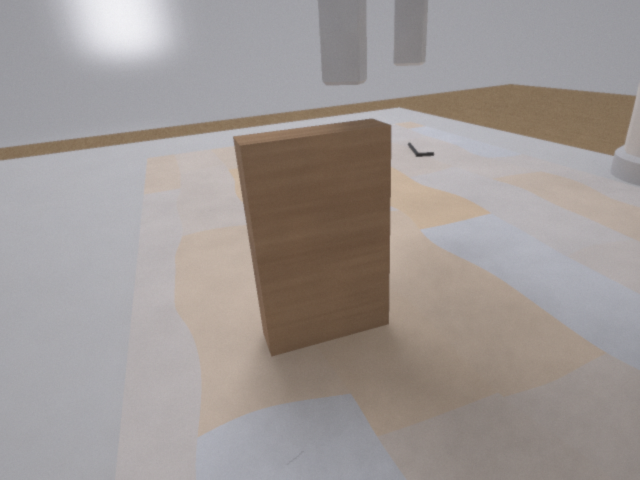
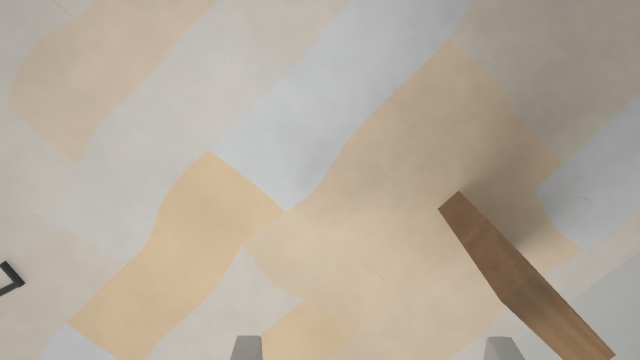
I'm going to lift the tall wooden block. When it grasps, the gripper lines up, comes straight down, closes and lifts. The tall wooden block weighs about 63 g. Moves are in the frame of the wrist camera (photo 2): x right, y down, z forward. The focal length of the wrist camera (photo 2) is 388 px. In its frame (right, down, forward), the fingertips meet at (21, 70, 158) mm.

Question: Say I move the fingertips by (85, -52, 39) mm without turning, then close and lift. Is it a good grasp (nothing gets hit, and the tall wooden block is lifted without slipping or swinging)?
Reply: No
